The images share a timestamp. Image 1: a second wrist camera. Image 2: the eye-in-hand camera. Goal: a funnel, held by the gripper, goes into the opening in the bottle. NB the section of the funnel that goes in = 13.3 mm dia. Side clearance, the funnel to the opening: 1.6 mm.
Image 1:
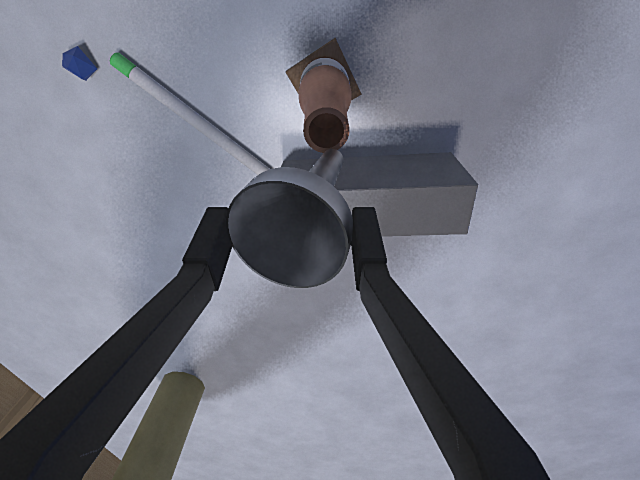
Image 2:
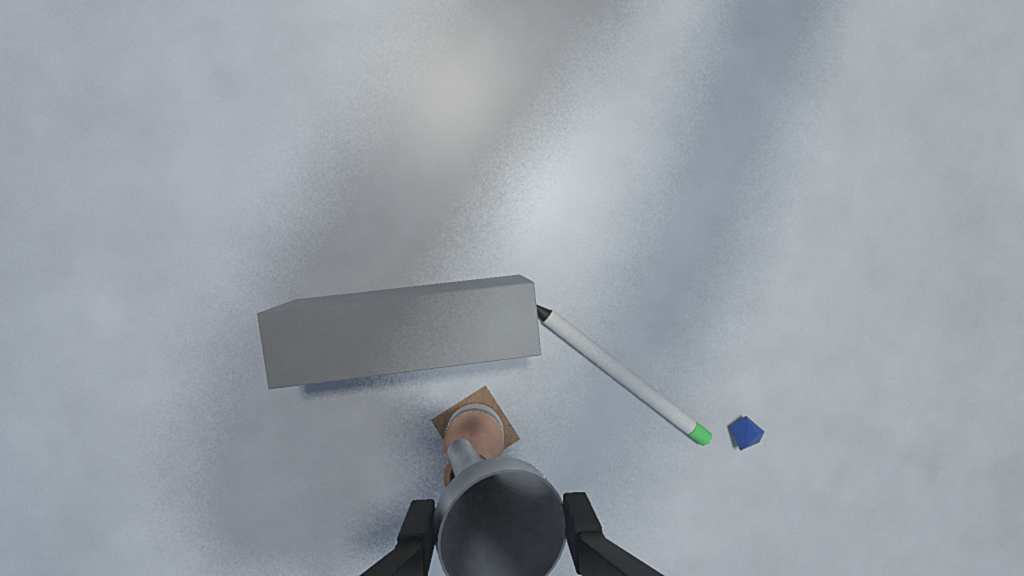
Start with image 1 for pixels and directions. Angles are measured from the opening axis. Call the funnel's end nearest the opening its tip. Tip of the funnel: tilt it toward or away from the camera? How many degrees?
Toward, 6°
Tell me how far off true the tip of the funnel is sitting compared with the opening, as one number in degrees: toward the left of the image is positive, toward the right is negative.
-14°
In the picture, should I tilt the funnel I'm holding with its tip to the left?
Yes
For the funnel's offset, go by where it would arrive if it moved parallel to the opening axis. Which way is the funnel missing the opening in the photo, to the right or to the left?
It's missing it to the right.
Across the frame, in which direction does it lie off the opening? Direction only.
right
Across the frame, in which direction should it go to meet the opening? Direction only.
left
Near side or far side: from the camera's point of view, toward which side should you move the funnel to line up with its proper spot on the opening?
Near side
